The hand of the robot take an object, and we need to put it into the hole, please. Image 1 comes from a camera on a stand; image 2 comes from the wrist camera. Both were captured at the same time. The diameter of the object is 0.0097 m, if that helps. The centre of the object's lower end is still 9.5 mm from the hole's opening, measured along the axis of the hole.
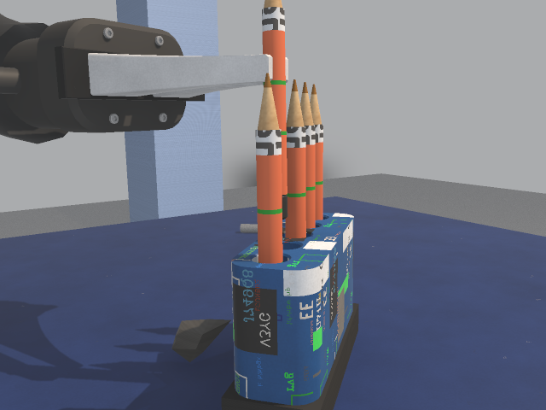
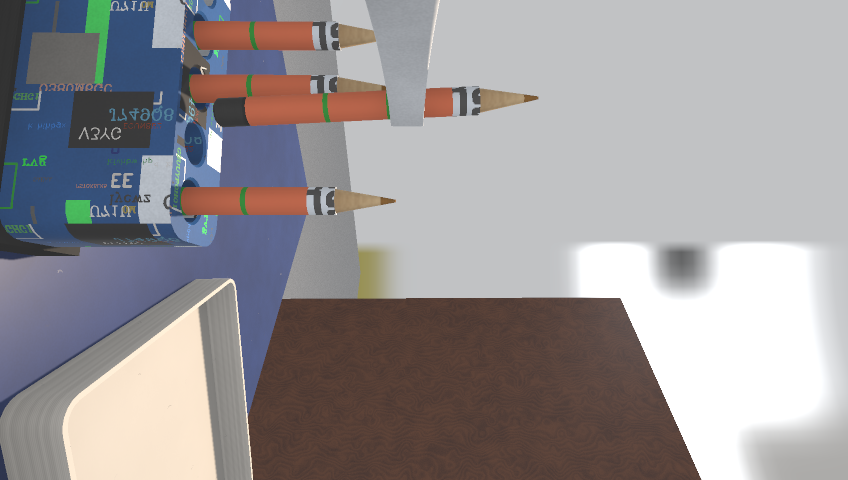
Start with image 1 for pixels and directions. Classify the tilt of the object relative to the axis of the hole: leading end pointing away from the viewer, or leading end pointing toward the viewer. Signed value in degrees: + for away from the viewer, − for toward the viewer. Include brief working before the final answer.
If it were straight, the object would be seen about 78° from end-on
It's seen about 81° from end-on
Its rear end leans 81 - 78 = 3° away from the viewer, so its leading end points toward the viewer
Answer: -3
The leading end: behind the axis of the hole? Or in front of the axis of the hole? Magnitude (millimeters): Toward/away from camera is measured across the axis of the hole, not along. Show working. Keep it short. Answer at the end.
Image 1: leading end at (276, 218), hole at (284, 244)
Image 2: leading end at (217, 113), hole at (196, 143)
Let g be the gap along the axis, d the offset away from image 1's camera, and s the offset to the right in image 1
s ≈ -3.0 mm
In image 1 it looks 11.7 mm out along the axis: 0.97 g + 0.25 d = 11.7
In image 2 it looks -10.4 mm across the axis (down is positive): -1.0 d + 0.08 s = -10.4
Solving: g = 9.4 mm, d = 10.2 mm
Answer: 10.2 mm behind
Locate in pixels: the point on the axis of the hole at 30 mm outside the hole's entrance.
(283, 175)
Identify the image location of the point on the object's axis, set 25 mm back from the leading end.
(275, 162)
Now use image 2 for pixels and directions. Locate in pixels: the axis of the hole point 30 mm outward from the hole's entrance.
(281, 144)
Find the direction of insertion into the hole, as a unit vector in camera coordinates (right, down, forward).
[-1.00, 0.00, -0.02]
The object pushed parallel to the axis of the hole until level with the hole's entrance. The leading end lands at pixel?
(190, 112)
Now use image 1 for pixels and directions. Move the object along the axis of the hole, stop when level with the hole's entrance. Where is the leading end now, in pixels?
(277, 239)
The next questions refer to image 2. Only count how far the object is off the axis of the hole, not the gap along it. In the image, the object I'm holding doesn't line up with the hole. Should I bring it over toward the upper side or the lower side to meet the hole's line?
lower
